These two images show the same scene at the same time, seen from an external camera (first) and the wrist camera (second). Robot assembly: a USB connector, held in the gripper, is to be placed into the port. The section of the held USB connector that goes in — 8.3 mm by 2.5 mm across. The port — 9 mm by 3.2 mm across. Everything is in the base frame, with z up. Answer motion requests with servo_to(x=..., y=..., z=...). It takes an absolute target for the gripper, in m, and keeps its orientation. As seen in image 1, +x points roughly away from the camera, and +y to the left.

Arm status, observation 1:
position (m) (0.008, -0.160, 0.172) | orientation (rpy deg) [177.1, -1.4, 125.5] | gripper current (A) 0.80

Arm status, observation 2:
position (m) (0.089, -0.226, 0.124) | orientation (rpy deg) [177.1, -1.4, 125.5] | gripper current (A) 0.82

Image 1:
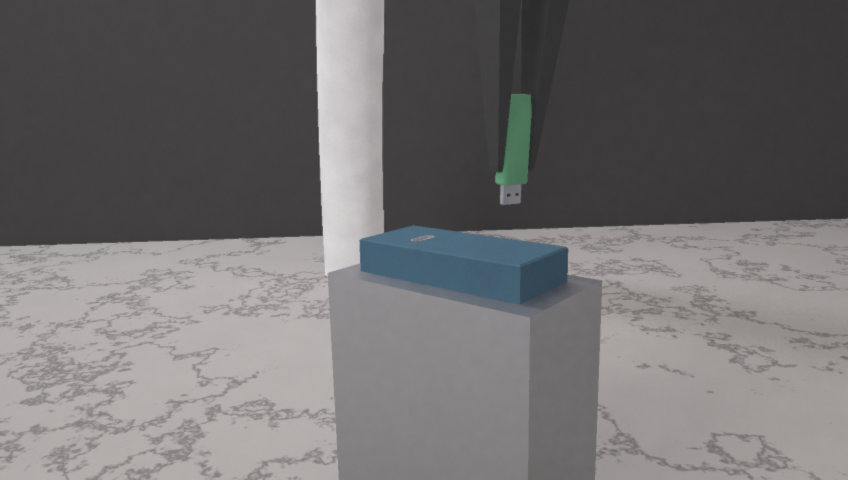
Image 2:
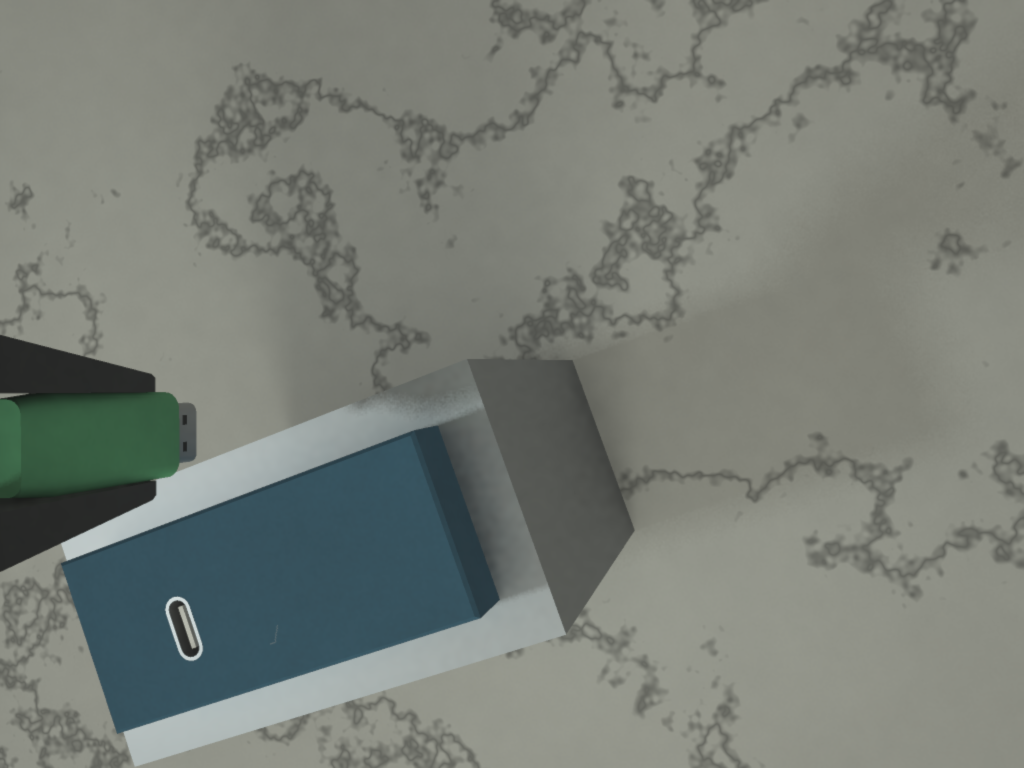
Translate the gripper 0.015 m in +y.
servo_to(x=0.089, y=-0.211, z=0.124)
